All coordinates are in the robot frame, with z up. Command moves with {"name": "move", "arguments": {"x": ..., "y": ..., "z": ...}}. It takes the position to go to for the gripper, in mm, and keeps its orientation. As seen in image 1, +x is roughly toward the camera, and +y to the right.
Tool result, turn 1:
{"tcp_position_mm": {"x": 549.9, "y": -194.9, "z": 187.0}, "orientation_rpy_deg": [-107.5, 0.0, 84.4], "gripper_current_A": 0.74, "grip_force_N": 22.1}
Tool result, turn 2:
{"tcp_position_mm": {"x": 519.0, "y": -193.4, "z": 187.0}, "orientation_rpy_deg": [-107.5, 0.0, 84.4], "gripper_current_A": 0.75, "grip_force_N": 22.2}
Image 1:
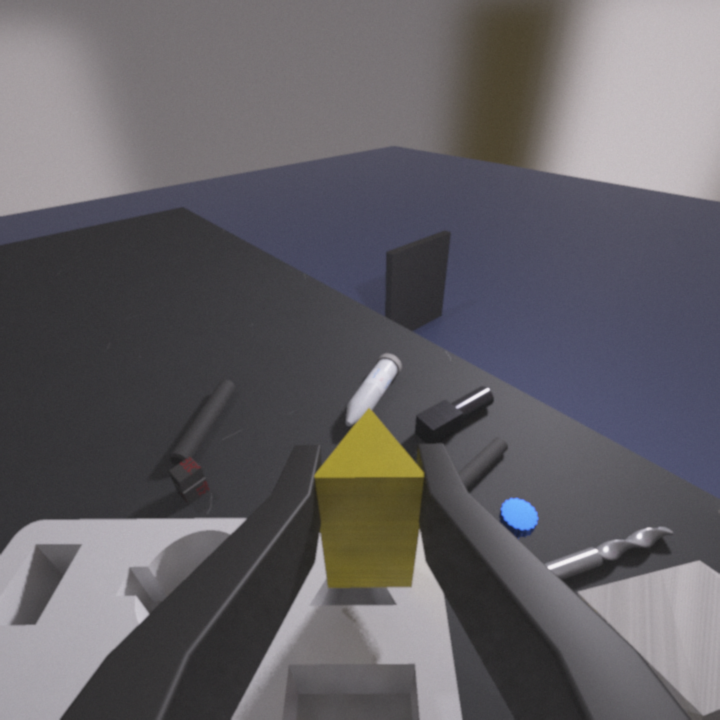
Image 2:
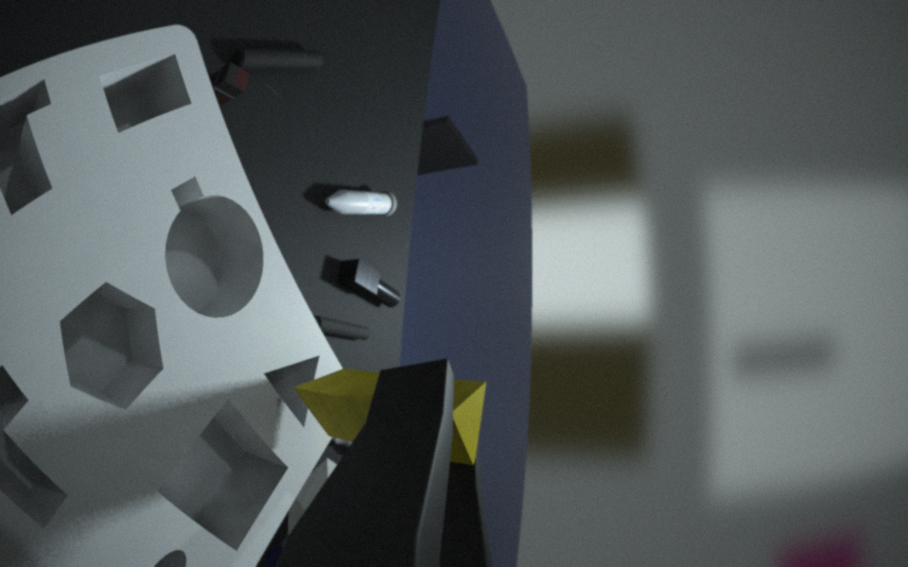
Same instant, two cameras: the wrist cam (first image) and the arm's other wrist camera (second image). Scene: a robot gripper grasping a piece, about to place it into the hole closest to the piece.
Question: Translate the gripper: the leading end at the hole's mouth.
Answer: {"name": "move", "arguments": {"x": 519.2, "y": -199.4, "z": 177.0}}

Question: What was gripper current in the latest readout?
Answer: 0.75 A

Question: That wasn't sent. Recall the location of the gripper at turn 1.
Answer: {"x": 549.9, "y": -194.9, "z": 187.0}

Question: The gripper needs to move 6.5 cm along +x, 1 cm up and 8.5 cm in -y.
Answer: {"name": "move", "arguments": {"x": 584.0, "y": -278.4, "z": 197.0}}
